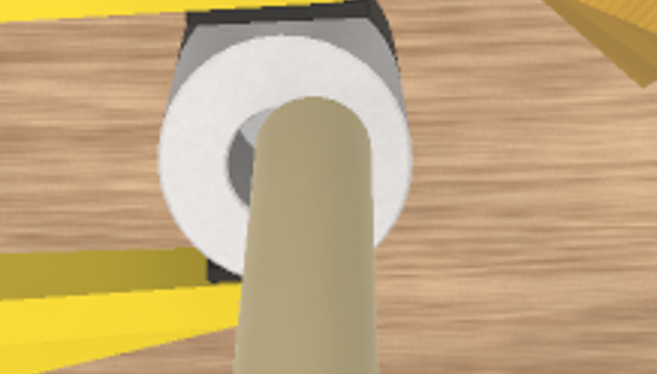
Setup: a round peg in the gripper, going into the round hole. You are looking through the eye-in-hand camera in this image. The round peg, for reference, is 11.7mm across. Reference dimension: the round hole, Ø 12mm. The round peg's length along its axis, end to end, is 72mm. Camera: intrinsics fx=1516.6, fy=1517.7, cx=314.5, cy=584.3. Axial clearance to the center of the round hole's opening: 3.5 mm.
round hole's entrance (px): (285, 167)
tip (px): (313, 152)
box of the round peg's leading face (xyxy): [255, 97, 371, 205]
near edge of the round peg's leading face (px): (314, 96)
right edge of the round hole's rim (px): (342, 167)
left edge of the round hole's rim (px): (227, 166)
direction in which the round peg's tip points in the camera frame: [0.01, -0.66, 0.75]
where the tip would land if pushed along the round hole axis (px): (313, 140)
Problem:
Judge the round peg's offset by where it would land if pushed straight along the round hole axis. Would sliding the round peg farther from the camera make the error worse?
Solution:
No
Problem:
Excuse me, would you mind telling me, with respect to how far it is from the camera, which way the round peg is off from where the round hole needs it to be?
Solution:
Too near the camera
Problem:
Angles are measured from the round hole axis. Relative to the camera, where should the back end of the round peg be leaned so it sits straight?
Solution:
Toward the camera
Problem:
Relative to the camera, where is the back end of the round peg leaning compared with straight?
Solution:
Away from the camera
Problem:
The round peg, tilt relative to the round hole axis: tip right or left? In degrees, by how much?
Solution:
right, 1 degree
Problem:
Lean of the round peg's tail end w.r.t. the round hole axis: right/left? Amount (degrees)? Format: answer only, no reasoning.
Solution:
left, 1 degree
